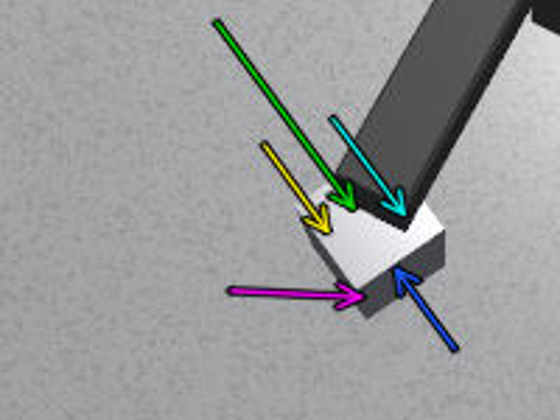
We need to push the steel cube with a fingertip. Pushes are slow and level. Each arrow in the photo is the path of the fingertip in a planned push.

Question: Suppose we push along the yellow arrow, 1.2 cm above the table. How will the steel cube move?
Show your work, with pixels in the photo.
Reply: The push goes from (264, 145) to (327, 231).
In the photo, it goes mostly down.
The center of mass is at (374, 237).
The push's line passes left of the center of mass.
Pushing down, left of the center of mass, turns it counterclockwise.
Answer: It slides, and turns counterclockwise by about 25° (seen from above).
